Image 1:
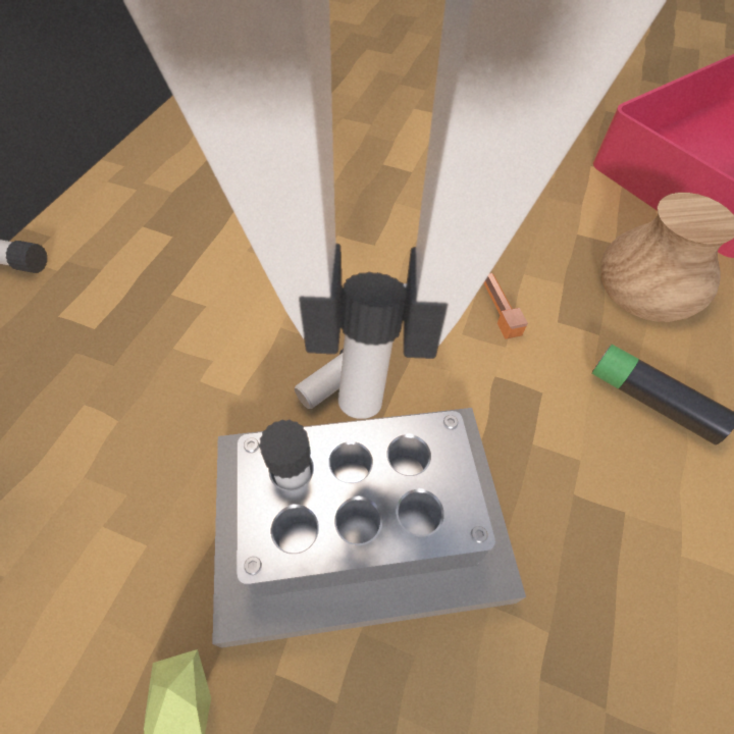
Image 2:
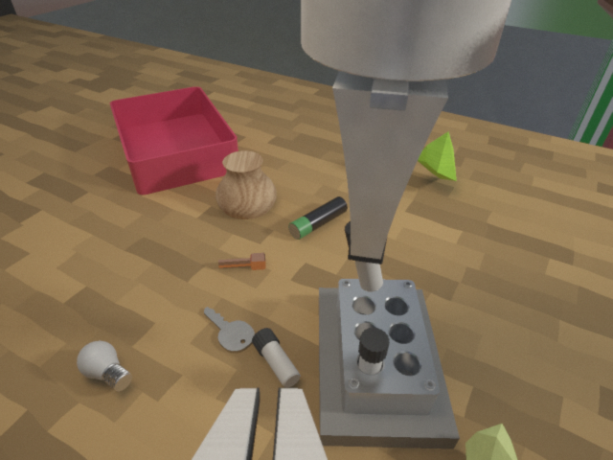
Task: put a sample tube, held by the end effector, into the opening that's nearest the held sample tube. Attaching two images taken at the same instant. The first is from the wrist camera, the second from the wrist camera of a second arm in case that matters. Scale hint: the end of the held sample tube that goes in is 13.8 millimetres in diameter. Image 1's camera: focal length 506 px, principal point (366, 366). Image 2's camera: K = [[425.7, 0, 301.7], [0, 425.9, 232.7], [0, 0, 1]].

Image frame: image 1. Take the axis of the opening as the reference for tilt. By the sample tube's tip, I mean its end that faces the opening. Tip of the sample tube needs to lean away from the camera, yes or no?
Yes
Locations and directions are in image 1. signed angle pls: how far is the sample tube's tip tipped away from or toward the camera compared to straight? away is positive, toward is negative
-15°
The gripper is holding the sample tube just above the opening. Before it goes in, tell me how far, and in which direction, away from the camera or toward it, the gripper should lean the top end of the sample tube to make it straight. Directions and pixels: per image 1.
15 degrees, toward the camera
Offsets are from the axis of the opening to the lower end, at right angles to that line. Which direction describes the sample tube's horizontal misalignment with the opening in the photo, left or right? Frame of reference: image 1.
Right
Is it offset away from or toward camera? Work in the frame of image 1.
Away
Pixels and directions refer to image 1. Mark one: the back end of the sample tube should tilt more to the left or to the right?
left
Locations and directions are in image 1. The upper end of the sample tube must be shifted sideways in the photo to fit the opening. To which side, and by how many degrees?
Left, 5°
